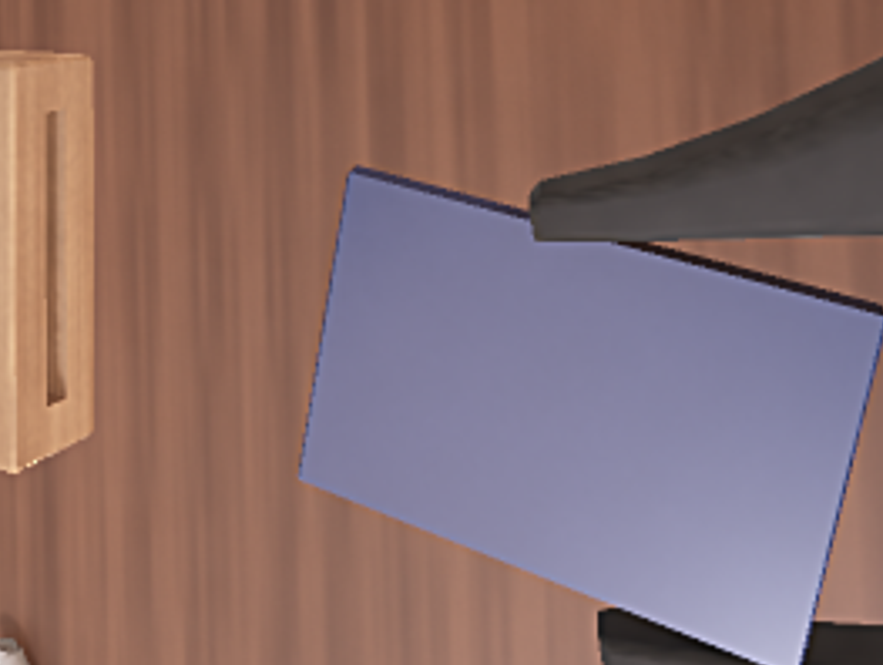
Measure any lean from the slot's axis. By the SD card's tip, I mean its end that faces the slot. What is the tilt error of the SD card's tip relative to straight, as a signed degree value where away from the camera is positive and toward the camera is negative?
-13°
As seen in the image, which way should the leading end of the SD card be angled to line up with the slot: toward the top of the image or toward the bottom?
bottom
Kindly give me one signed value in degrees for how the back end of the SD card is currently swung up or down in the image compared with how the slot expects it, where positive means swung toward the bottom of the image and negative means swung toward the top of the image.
+7°
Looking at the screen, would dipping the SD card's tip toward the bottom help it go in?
Yes
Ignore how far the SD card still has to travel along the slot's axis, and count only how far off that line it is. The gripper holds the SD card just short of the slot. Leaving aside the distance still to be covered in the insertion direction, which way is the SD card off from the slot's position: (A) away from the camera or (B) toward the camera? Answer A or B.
A
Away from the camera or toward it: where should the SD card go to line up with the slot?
Toward it
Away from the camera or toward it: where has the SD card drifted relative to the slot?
Away from it
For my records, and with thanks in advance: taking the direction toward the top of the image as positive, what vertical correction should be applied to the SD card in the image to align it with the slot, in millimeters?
+1.1 mm
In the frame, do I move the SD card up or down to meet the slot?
up
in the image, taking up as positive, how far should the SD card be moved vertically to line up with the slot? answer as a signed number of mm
+1.1 mm
